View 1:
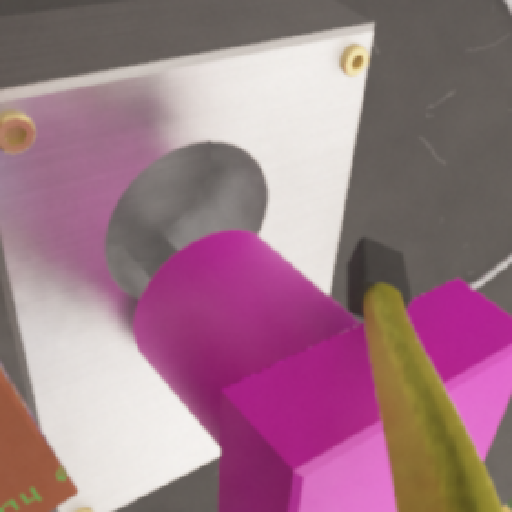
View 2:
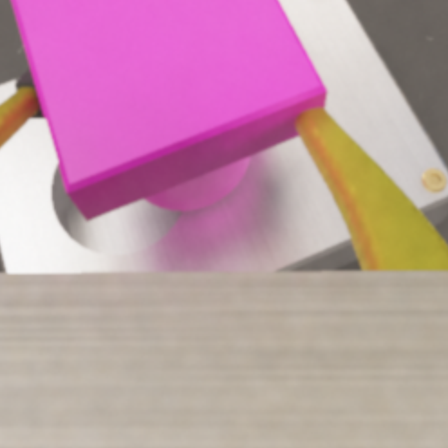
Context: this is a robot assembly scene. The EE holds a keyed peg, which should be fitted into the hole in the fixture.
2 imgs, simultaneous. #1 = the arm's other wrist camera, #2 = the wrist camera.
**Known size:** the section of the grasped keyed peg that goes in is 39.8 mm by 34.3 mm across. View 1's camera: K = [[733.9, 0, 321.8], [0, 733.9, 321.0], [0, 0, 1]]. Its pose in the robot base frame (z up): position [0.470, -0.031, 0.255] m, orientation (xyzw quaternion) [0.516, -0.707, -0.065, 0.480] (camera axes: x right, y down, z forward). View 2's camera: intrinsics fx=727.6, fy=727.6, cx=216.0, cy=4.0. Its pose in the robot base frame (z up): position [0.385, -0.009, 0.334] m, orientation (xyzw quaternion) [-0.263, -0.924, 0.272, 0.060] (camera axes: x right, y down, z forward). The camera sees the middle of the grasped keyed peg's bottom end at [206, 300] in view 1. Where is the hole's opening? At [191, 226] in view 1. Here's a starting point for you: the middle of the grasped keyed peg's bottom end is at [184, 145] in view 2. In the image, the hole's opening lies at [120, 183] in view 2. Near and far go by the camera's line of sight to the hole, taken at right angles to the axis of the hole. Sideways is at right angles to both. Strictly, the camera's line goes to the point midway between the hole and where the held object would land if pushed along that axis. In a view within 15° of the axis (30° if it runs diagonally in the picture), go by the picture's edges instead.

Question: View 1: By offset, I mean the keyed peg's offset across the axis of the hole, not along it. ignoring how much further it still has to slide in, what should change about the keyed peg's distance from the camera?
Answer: make it closer
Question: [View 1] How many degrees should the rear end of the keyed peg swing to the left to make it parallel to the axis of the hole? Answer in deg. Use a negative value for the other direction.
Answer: +2
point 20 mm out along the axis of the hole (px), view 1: [251, 286]
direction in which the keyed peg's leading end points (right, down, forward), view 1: [-0.63, -0.56, 0.54]
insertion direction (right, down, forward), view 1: [-0.61, -0.59, 0.53]
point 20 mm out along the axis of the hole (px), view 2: [107, 154]
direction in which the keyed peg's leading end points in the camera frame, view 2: [0.06, 0.54, 0.84]
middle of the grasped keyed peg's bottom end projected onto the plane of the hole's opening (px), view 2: [185, 147]
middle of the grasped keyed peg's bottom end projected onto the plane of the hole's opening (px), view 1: [202, 296]
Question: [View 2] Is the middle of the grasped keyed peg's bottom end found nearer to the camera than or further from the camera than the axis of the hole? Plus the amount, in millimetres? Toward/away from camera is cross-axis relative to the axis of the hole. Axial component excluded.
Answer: further, 3.6 mm
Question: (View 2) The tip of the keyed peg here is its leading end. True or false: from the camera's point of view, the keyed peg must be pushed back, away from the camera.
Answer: False
